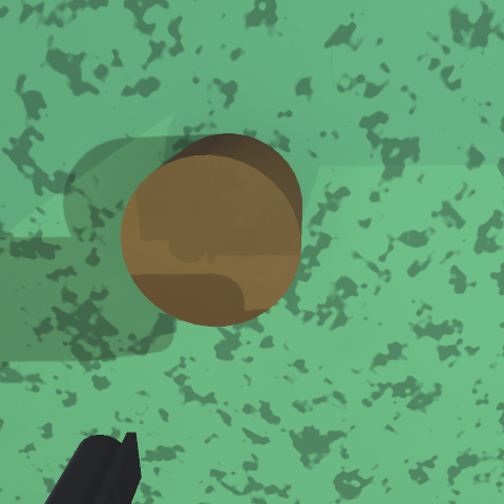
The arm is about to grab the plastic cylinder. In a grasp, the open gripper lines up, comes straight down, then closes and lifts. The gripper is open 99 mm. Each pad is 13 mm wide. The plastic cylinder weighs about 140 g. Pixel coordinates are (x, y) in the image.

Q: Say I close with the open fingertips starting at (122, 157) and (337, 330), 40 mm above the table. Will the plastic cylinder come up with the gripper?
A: Yes.
